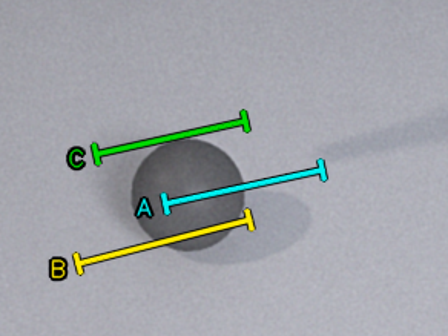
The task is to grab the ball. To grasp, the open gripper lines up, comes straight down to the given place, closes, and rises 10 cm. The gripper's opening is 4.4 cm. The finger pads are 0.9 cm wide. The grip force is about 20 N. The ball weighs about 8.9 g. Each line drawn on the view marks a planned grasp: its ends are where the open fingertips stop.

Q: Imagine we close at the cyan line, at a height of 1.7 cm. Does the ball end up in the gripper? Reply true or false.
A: false
